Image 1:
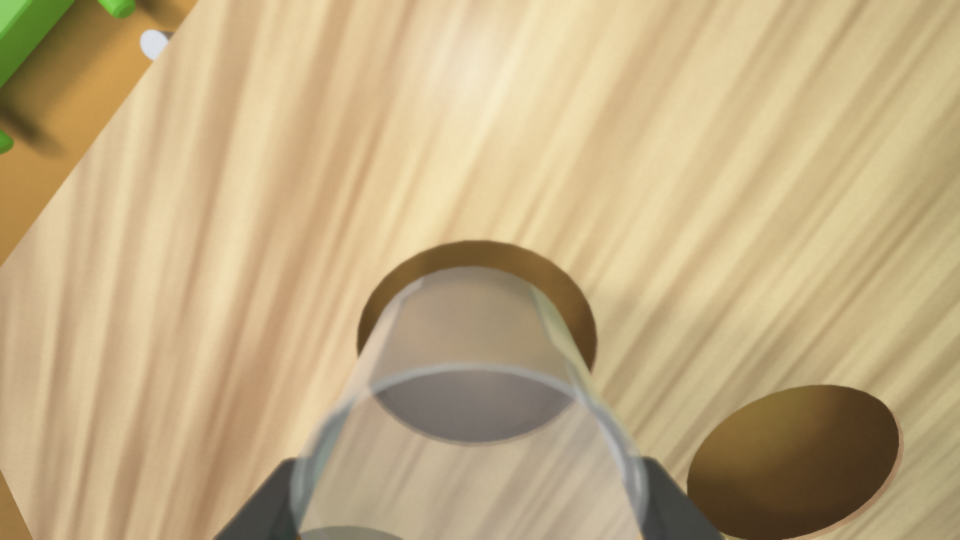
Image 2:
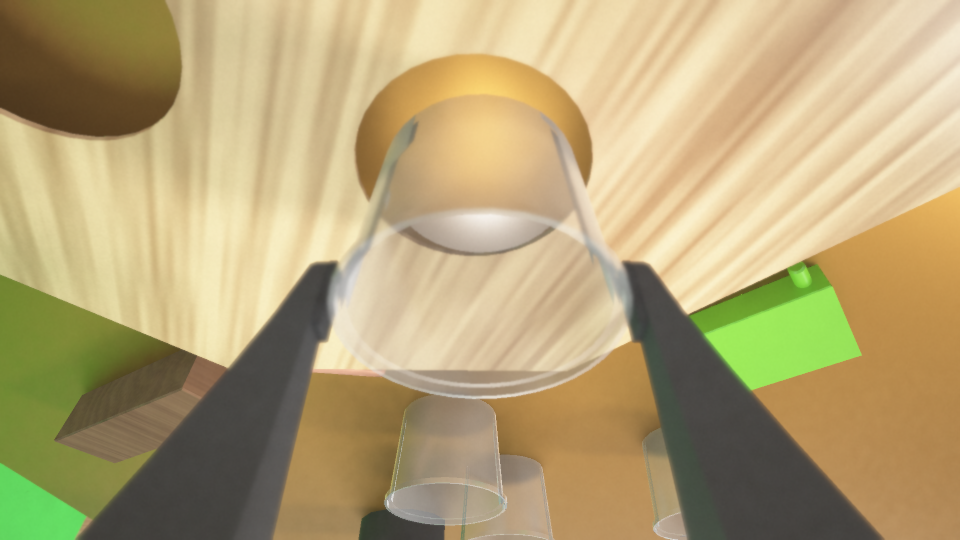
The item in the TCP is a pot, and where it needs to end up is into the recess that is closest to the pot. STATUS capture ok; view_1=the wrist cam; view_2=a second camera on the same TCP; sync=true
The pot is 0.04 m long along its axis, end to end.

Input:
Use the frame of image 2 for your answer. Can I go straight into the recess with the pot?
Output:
Yes. It's lined up and straight, so guide it straight in.
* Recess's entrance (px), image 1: (477, 353)
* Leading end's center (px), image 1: (471, 357)
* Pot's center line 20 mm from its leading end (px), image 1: (470, 419)
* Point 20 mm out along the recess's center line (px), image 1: (478, 412)
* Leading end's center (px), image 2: (480, 184)
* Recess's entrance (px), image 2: (473, 172)
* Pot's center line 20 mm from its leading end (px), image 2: (480, 245)
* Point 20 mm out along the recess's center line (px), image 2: (473, 230)
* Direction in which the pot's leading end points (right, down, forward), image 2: [0.00, -0.72, 0.69]
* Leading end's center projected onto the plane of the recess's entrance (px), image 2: (480, 175)
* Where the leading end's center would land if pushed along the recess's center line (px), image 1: (471, 349)
